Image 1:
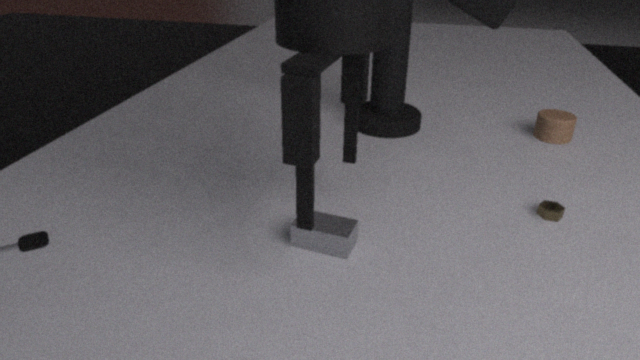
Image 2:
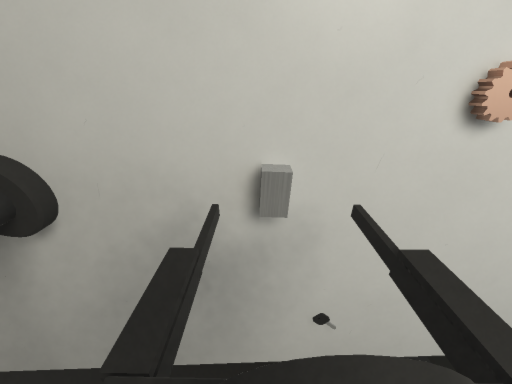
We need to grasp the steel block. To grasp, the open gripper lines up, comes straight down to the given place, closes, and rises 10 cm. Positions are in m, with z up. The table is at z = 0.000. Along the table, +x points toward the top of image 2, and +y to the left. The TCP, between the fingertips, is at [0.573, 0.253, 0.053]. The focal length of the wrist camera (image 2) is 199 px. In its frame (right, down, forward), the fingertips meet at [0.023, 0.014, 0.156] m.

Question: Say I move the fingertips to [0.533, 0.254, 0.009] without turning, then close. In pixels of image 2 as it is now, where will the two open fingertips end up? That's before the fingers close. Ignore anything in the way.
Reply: [228, 218] and [325, 219]

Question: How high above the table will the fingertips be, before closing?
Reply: 0.009 m

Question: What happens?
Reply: The fingers miss it, and close on air.

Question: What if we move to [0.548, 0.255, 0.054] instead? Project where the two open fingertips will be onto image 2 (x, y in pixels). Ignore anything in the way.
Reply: [219, 234] and [343, 235]

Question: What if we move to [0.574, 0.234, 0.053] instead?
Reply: [243, 208] and [376, 208]
